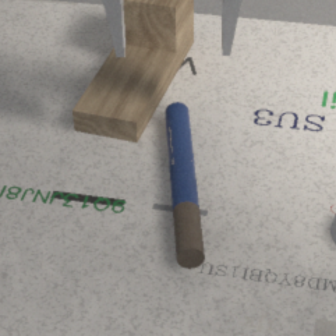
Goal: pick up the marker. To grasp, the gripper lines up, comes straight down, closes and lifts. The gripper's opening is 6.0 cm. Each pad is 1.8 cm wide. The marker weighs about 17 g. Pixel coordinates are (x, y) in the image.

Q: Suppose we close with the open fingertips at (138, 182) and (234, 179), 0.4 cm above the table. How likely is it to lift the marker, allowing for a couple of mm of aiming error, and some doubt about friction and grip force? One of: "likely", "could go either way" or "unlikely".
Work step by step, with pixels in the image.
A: Way in: clear.
The fingers overlap it by 1.2 cm from their tips.
Width at the pads: 1.5 cm
Once gripped, the pads press on it head-on.
Weight: about 17 g
Center of mass: (183, 179), 0.3 cm horizontally from the middle of where it's gripped
The pads can hold that.
Answer: likely
